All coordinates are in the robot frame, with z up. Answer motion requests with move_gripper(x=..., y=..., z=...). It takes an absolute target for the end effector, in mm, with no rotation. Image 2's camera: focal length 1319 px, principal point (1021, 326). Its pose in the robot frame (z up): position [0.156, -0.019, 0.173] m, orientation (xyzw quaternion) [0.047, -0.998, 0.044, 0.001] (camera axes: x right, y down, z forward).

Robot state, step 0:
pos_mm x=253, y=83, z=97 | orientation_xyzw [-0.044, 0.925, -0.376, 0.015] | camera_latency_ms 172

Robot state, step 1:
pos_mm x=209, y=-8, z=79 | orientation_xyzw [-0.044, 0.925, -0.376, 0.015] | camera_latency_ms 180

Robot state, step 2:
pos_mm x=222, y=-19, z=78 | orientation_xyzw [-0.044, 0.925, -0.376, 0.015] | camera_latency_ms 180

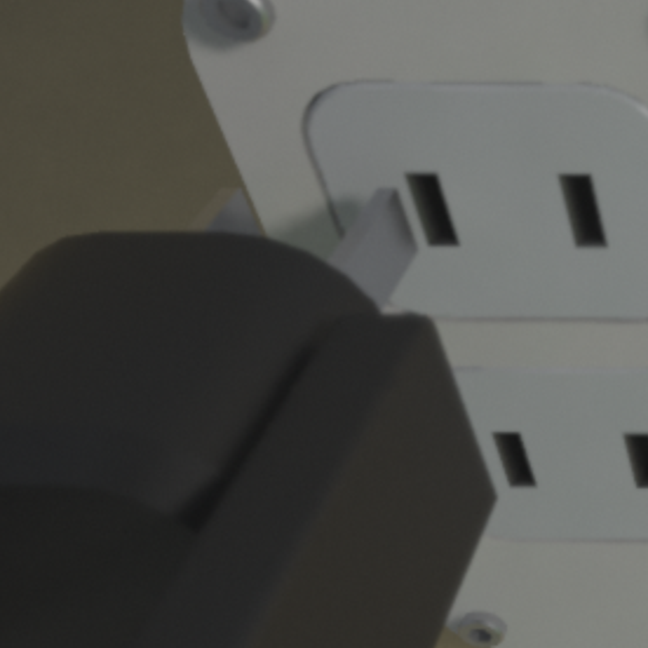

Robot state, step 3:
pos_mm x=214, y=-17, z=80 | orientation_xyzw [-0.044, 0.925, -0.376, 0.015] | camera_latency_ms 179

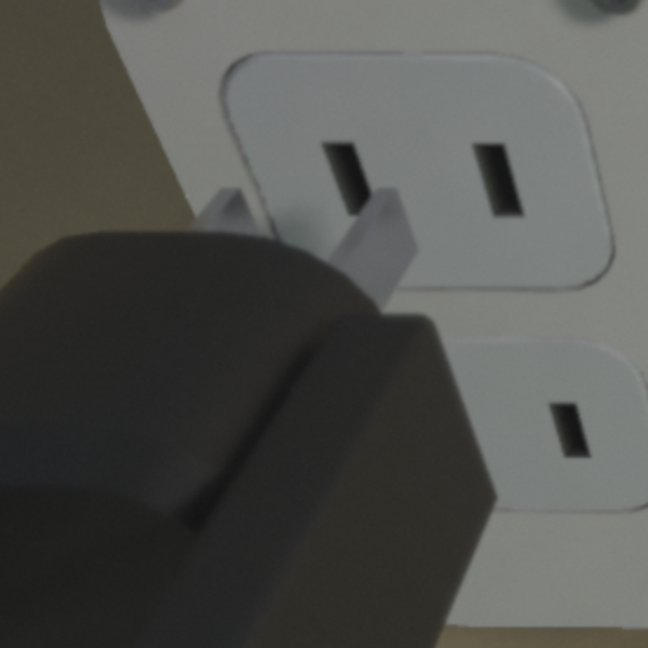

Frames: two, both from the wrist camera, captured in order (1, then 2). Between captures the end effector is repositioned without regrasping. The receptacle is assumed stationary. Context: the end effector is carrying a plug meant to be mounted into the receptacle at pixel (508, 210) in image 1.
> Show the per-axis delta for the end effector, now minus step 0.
x=-39, y=-100, z=-17

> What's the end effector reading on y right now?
-17 mm
